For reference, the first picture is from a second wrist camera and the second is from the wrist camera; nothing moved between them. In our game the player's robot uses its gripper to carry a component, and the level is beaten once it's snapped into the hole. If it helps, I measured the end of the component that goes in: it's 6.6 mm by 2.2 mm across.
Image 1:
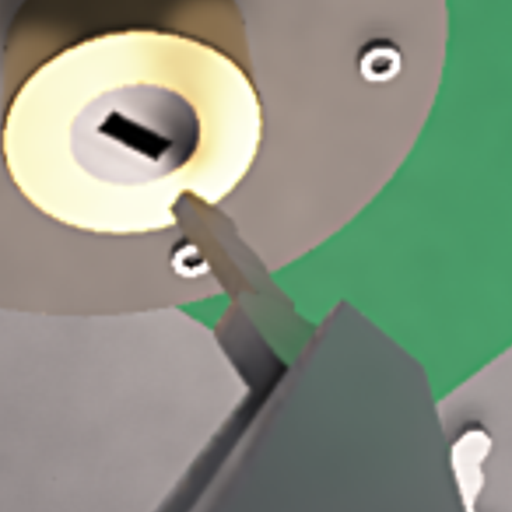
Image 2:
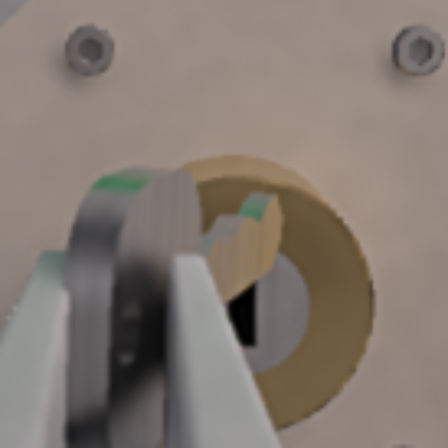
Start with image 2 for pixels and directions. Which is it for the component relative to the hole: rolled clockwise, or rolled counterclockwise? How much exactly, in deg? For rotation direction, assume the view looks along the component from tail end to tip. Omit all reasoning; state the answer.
Clockwise, 2°

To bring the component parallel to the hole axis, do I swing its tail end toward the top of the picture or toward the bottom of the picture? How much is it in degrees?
Down, 1°

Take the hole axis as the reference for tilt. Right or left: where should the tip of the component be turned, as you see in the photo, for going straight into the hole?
left

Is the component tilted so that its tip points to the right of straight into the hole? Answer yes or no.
yes

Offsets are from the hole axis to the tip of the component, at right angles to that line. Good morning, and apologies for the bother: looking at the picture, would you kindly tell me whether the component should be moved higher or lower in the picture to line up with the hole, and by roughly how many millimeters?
Lower, by 8 mm
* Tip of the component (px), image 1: [190, 201]
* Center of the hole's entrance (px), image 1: [135, 135]
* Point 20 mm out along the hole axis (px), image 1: [147, 283]
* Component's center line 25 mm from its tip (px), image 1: [281, 322]
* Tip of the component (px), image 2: [270, 225]
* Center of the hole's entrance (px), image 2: [241, 308]
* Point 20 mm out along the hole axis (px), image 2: [261, 372]
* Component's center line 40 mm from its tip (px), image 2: [113, 325]
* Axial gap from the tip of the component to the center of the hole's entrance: 2 mm
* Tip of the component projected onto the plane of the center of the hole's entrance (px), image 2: [267, 220]
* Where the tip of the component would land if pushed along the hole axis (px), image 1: [188, 186]
